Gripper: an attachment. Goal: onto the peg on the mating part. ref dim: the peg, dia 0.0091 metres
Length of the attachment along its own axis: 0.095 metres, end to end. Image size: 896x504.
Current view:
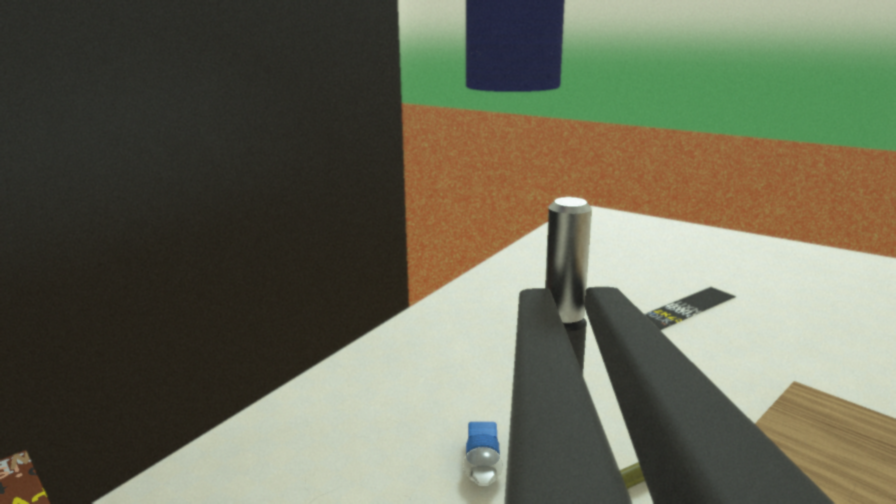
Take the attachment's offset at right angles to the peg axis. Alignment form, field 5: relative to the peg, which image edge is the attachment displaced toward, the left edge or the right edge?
Left edge

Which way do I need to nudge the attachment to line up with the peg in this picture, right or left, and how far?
Right, 12.8 mm

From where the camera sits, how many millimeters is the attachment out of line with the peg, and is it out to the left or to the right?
12.8 mm, to the left
